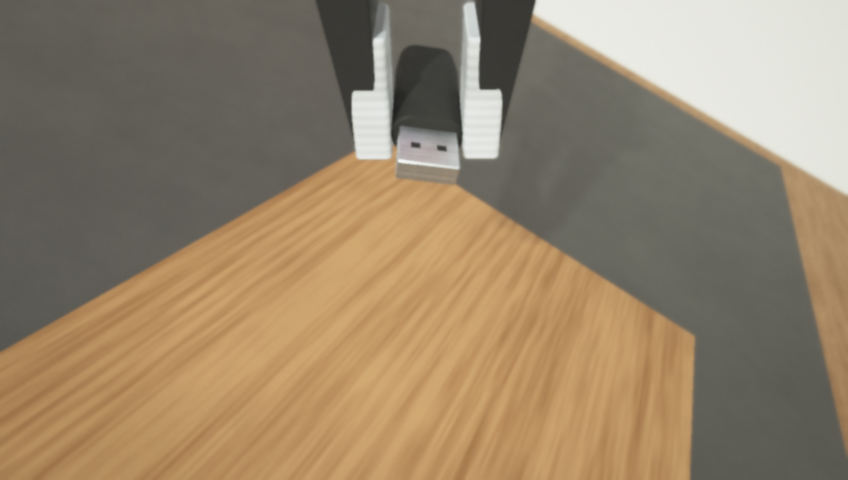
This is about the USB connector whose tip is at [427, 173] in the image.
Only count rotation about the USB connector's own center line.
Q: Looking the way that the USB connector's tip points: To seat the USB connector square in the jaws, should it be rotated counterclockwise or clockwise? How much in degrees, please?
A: clockwise, 9°

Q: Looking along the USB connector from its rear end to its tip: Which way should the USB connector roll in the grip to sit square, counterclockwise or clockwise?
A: clockwise

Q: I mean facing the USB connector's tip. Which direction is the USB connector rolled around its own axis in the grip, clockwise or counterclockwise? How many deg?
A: clockwise, 9°
